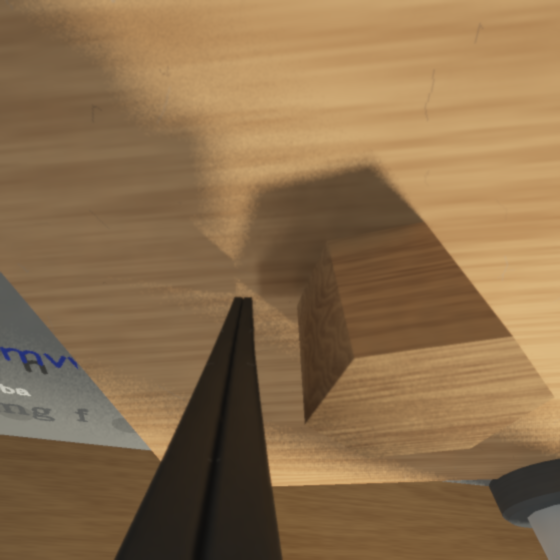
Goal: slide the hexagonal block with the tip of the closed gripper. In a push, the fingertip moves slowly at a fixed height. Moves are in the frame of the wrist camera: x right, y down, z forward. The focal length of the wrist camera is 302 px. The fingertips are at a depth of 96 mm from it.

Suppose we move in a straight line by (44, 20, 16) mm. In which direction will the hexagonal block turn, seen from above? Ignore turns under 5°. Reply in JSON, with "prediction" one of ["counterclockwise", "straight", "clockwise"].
{"prediction": "counterclockwise"}

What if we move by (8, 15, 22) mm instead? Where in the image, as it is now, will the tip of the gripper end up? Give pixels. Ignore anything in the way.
(272, 343)

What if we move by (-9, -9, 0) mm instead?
(215, 283)

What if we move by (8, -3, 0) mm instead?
(269, 302)
